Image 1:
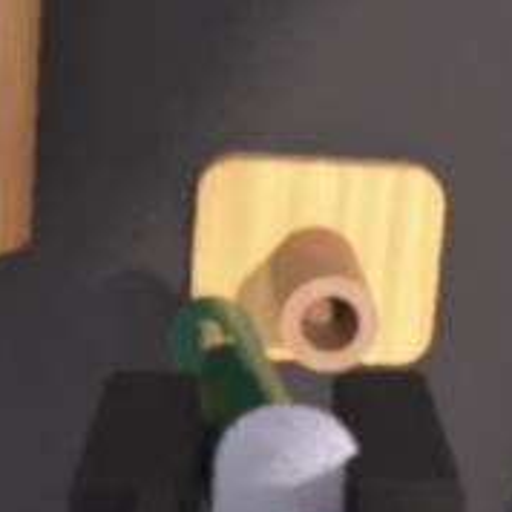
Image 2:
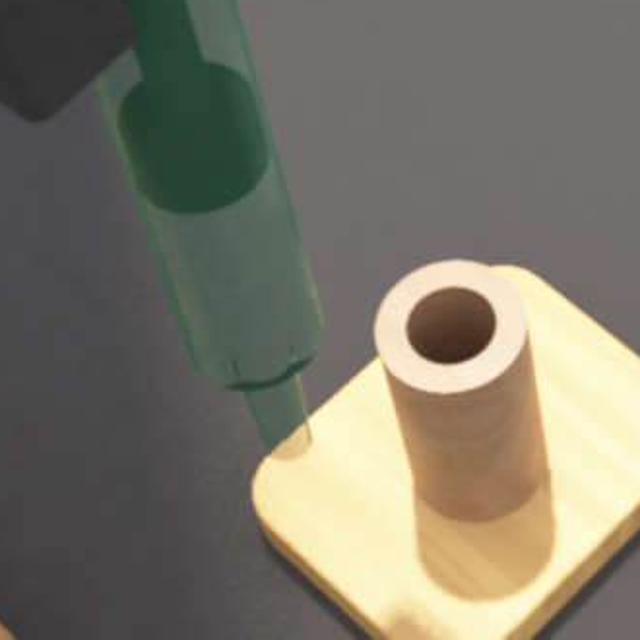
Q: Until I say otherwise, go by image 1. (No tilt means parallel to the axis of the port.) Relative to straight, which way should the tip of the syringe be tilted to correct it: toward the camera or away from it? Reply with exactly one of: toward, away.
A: toward
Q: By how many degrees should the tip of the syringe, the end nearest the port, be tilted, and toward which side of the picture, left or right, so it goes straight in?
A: 5.0° to the right
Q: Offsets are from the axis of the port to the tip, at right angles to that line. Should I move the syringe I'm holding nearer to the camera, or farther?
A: I should move it farther.
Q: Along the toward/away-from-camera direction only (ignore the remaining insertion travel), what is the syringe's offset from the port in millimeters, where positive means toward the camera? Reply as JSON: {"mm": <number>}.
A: {"mm": 5.4}
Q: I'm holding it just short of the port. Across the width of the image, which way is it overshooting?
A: To the left.
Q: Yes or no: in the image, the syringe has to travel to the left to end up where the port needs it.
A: No
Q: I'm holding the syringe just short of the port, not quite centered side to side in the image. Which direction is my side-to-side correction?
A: Rightward.
